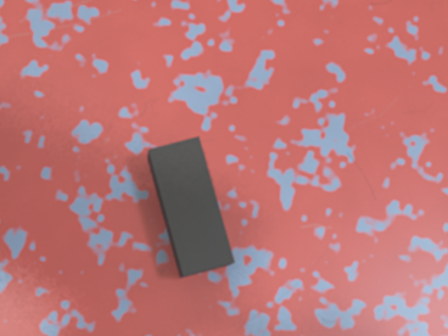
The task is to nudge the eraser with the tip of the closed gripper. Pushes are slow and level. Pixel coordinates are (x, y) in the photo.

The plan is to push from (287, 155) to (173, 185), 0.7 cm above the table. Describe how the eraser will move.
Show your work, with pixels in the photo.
In the photo, it goes mostly left.
The center of mass is at (189, 208).
The push's line passes above the center of mass.
Pushing left, above the center of mass, turns it counterclockwise.
Answer: It slides, and turns counterclockwise by about 45° (seen from above).
